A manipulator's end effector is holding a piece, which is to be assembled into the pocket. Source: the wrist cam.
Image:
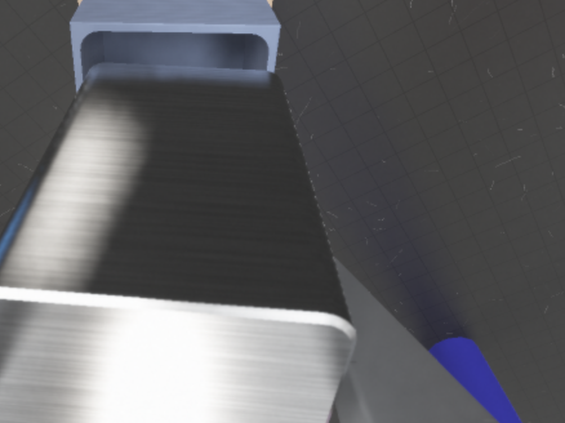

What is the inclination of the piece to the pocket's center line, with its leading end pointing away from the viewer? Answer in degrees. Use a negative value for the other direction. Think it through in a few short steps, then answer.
If it were straight, the piece would be seen about 31° from end-on
It's seen about 30° from end-on
Its back end leans 31 - 30 = 1° toward the viewer, so its leading end points away from the viewer
=> 1
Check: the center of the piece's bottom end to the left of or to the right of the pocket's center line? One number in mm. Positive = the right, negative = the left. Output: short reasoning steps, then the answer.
Leading end at (181, 130), pocket at (173, 97)
Gap along the axis ≈ 10.4 mm
Pushed straight in, it lands at (181, 110)
Its miss has a component of 8.0 px to the right
Scale that way ≈ 3.56 px/mm
Offset = 8.0 / 3.56 = 2.2 mm
=> 2.2
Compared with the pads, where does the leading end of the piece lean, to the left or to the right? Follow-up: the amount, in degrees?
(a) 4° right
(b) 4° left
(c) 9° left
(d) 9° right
a
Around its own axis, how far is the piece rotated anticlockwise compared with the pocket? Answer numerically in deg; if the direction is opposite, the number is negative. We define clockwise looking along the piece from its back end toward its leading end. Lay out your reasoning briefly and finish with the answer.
Across its leading end, its midline runs from (93, 124) to (272, 135)
Matched to the pocket, that would run from (93, 125) to (272, 134)
So it's rolled about 1° clockwise
=> -1
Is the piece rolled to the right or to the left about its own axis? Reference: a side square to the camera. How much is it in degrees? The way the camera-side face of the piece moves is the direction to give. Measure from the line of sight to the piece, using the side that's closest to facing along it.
3° left
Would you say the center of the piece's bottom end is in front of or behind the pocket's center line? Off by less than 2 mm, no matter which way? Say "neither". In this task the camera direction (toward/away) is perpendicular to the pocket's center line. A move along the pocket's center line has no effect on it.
Behind
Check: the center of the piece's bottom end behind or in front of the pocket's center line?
Behind
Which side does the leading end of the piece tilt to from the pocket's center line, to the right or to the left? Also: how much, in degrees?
4° right
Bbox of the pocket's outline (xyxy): [78, 30, 271, 154]
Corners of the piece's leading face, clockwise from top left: (89, 63), (281, 73), (263, 189), (96, 178)
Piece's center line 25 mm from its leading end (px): (175, 186)
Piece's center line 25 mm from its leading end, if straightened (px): (182, 188)
